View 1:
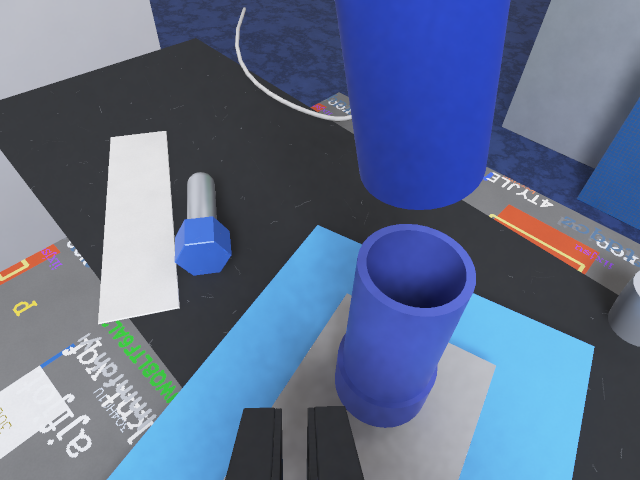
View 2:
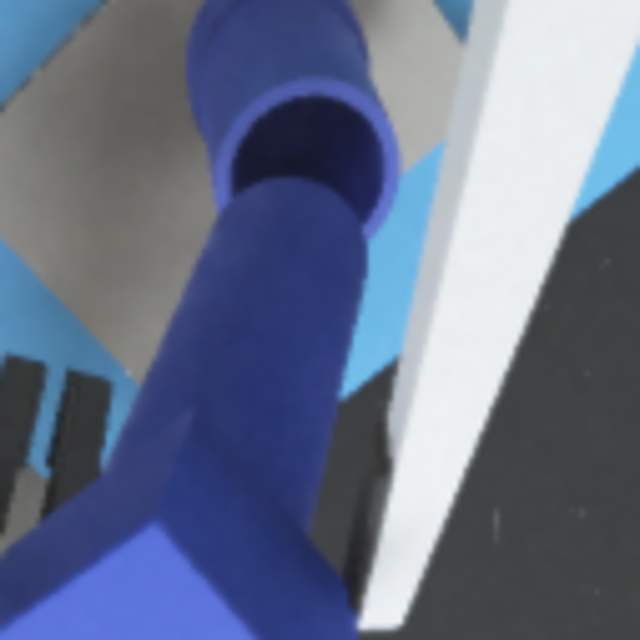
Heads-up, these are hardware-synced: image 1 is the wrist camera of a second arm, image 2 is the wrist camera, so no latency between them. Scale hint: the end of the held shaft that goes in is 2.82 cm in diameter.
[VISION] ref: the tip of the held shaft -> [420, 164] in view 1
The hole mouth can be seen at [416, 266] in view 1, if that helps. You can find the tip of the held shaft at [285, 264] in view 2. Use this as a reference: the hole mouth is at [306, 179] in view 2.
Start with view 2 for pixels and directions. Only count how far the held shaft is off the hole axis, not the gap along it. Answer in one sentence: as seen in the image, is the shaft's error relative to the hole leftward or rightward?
Its error is leftward.

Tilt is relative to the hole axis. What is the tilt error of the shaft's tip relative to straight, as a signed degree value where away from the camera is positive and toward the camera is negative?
+5°

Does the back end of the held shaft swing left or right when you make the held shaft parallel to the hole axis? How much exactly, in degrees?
right, 11 deg

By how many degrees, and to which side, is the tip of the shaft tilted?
11° to the right

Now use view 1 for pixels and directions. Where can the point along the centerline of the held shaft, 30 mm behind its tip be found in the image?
[420, 36]

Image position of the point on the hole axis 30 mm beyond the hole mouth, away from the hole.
[439, 190]

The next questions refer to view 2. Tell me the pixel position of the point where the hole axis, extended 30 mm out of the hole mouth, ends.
[323, 239]

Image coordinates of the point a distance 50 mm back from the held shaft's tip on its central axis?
[244, 388]

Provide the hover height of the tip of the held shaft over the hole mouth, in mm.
40 mm

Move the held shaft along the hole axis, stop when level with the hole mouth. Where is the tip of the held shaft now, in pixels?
[266, 181]

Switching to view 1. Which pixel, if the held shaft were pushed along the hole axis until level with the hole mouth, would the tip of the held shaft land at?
[393, 272]
